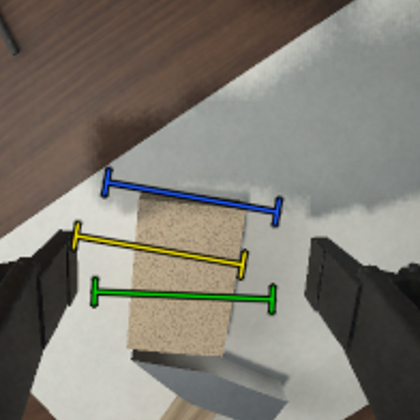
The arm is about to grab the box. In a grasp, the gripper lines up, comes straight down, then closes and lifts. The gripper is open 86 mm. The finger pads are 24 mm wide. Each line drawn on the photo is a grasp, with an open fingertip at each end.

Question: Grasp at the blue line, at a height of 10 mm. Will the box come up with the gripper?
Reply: Yes.
